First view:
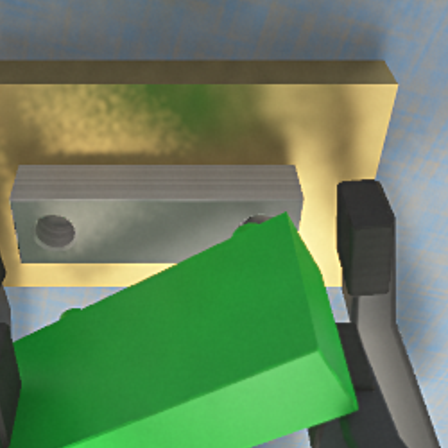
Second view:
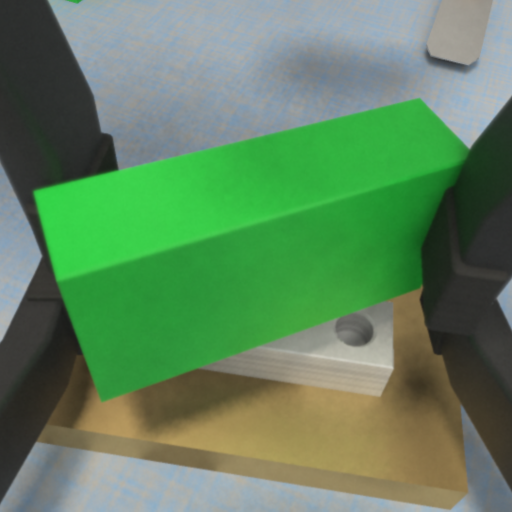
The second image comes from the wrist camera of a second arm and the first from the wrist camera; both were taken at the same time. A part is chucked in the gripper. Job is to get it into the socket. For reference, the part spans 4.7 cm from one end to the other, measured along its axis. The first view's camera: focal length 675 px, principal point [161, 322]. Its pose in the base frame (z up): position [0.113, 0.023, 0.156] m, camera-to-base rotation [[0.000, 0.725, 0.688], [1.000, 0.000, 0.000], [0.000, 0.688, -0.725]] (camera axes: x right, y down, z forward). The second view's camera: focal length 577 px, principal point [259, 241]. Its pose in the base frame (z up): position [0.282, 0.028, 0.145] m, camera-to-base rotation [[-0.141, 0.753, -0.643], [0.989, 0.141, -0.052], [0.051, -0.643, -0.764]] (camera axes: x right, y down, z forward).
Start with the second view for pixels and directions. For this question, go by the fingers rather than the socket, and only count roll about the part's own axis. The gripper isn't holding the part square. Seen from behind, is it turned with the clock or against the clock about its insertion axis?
It's turned against the clock.
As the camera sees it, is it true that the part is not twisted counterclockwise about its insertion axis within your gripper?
No
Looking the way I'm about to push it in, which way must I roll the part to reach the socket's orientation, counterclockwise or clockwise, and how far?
Clockwise, 31.6°.
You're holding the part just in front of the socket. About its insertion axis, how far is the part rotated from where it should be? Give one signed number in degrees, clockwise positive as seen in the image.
-31.6°
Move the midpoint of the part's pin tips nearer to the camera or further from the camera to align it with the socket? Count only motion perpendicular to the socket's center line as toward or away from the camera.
further
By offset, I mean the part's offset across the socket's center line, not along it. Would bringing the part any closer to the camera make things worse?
Yes
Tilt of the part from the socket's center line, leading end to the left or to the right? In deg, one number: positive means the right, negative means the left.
0.0
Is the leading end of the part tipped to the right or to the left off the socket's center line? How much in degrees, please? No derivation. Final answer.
0.0°
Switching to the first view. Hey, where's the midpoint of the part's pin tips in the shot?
[159, 281]
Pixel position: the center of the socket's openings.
[156, 233]
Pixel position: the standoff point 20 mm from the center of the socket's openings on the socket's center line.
[156, 289]
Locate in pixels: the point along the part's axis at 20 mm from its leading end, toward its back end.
[159, 342]
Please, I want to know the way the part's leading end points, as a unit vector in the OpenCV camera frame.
[0.00, -0.69, 0.73]
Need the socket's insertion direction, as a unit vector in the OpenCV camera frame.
[0.00, -0.69, 0.73]
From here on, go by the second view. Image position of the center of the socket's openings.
[256, 312]
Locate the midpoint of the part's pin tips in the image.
[255, 329]
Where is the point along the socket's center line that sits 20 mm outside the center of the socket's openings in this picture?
[261, 261]
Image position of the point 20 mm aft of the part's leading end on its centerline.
[259, 275]
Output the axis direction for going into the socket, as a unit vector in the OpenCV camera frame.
[-0.05, 0.64, 0.76]
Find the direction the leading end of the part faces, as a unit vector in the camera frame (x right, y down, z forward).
[-0.05, 0.64, 0.76]
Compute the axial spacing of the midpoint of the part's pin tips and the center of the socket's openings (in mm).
7
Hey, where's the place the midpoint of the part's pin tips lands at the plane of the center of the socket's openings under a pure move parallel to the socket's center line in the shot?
[253, 344]
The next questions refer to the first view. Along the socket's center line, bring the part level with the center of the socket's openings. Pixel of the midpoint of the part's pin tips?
[159, 263]
